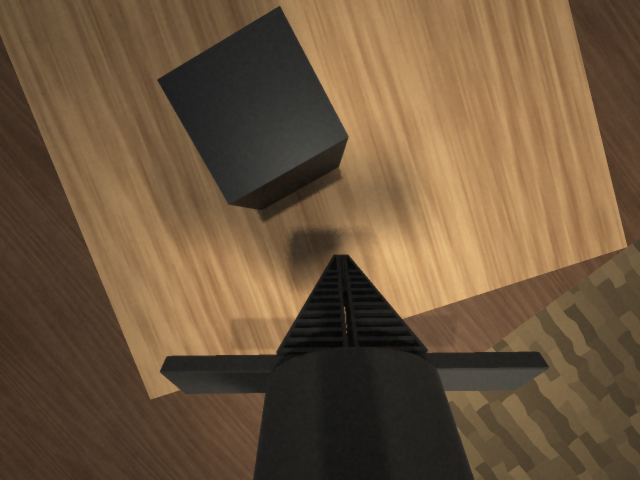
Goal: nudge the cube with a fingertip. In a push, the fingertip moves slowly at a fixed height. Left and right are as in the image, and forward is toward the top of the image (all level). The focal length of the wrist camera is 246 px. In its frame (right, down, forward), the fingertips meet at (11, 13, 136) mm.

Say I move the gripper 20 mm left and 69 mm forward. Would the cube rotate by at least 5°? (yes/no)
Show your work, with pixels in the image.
The push goes from (340, 262) to (303, 134).
In the image, it goes mostly up.
The center of mass is at (268, 133). Projected to the push's height, it's at (274, 142).
The push's line passes right of the center of mass.
Pushing up, right of the center of mass, turns it counterclockwise.
Answer: yes
